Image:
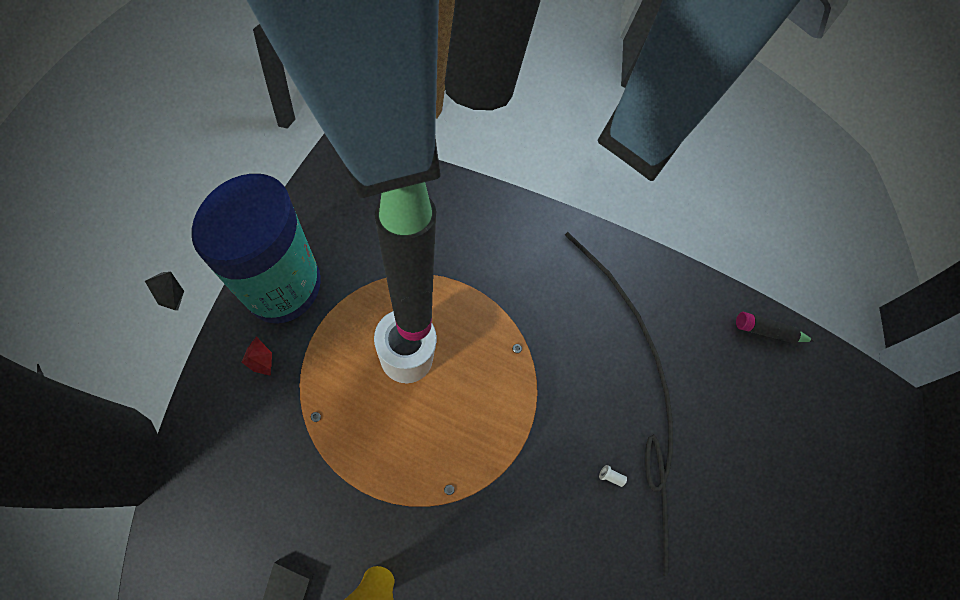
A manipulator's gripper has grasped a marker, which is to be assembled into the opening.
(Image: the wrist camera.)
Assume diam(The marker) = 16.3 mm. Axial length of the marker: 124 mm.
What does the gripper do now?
Swing the marker's back end 2° to the right, pivoting on its lower end. Move the marker 4 mm to the left and 1 mm nearer to the camera. Then guide it straight in.
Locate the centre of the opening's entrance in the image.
[405, 337]
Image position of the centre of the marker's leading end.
[414, 324]
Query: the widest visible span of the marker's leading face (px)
31
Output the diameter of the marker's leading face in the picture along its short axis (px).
29
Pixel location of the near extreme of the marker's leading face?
[414, 339]
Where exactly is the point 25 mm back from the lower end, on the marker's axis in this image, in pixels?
[412, 303]
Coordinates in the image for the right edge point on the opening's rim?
[422, 337]
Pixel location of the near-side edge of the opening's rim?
[405, 354]
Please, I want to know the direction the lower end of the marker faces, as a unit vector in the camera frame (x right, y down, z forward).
[-0.13, 0.40, 0.91]
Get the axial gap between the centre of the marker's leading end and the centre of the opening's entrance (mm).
16
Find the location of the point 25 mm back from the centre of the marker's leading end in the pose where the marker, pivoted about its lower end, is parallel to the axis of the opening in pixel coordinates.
[414, 304]
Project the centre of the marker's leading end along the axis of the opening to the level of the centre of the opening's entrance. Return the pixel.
[414, 335]
